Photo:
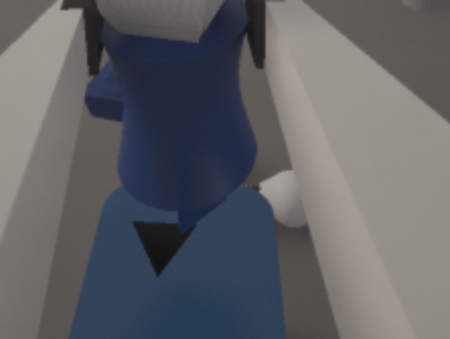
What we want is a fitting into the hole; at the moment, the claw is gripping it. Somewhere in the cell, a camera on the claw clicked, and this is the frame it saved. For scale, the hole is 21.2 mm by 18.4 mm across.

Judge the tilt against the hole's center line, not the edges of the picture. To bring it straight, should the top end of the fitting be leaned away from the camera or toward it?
Lean it 1.5 degrees toward the camera.

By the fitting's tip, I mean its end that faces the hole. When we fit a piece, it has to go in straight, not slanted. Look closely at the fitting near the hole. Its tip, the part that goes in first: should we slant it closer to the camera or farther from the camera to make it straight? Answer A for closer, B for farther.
B

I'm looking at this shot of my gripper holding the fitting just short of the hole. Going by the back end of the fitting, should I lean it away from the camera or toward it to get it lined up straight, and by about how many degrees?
Toward the camera, 1.5°

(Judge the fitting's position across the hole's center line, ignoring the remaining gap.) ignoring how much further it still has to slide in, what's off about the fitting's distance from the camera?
it's too close

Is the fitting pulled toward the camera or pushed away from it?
pulled

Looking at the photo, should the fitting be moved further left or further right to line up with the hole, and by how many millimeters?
Further left, 9 mm

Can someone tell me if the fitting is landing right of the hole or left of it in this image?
It's landing right of it.

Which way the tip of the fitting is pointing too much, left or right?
It points too much to the right.

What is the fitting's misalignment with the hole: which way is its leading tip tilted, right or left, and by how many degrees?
Right, 2.9 degrees

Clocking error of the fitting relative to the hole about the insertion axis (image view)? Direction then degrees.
CW 16.2 deg
